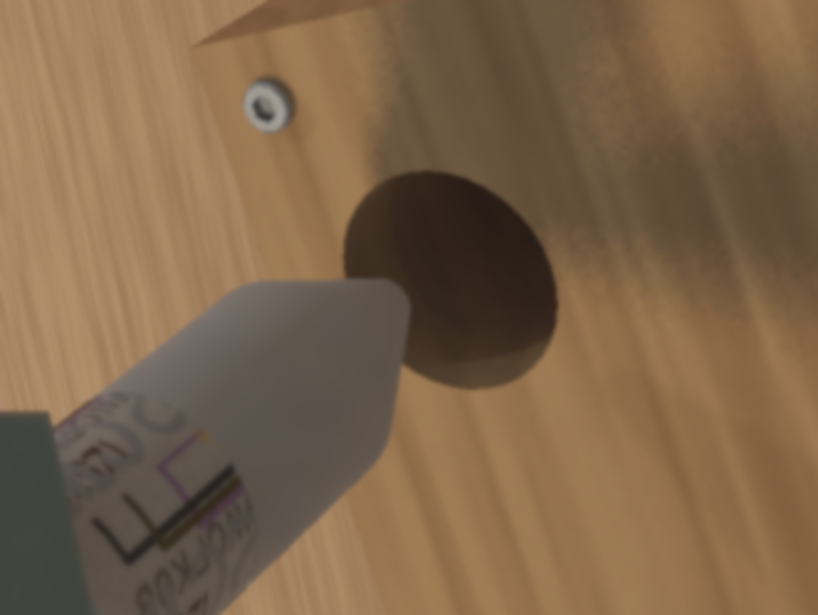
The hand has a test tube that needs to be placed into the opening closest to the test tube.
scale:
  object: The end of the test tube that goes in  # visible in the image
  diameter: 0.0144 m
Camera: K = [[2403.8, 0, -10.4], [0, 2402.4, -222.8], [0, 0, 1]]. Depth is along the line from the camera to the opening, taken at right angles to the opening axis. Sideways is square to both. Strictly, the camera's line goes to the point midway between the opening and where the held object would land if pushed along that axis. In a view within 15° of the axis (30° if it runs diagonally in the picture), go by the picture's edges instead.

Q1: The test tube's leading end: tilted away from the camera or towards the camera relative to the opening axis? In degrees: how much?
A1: 3° towards
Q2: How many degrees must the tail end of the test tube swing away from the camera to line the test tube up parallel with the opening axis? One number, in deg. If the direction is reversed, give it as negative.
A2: -3
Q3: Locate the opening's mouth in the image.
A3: (447, 280)
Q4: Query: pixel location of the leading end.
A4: (387, 302)
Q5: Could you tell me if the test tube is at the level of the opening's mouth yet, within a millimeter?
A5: no
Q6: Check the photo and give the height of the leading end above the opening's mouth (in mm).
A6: 8.9
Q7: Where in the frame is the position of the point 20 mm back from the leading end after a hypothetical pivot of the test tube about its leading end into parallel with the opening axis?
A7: (249, 426)
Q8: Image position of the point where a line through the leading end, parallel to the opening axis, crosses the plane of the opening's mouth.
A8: (440, 255)
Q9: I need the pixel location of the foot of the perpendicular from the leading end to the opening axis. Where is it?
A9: (394, 329)
